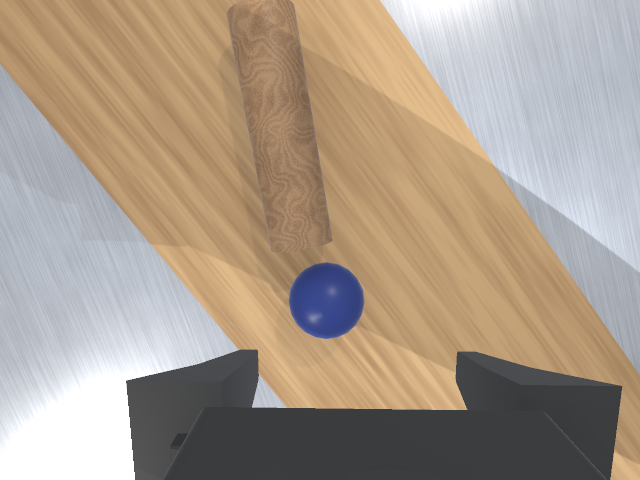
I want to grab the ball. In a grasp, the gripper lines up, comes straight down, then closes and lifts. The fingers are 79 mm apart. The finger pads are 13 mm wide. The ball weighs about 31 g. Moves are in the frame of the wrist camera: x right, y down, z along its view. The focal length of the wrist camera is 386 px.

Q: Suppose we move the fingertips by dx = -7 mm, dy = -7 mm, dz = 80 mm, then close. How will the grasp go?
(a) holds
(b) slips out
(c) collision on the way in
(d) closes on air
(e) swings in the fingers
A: a
